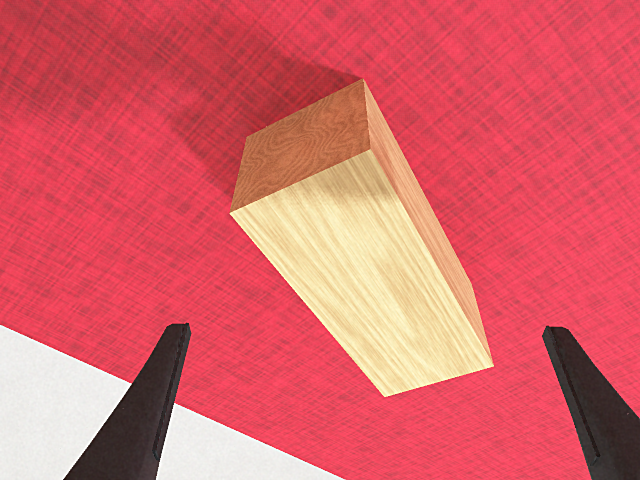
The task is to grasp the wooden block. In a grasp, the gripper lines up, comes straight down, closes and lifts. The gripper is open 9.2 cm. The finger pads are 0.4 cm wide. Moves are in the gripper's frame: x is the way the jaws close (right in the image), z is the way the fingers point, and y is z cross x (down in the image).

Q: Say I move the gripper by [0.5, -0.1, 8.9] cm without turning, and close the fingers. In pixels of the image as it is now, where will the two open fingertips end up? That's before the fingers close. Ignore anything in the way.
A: [248, 144] and [488, 145]

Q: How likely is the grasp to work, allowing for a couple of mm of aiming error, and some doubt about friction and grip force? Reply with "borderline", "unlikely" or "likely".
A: borderline

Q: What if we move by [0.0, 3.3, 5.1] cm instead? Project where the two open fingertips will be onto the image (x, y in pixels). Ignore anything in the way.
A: [231, 277] and [478, 278]

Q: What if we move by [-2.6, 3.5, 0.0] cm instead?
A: [125, 400] and [426, 403]

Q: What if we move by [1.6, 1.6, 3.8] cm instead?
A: [268, 268] and [544, 269]

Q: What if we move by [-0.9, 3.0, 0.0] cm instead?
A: [176, 391] and [485, 394]

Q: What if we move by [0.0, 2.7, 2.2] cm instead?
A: [217, 327] and [501, 330]

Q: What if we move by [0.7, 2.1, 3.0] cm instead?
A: [240, 298] and [520, 300]

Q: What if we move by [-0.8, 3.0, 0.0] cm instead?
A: [180, 391] and [489, 394]
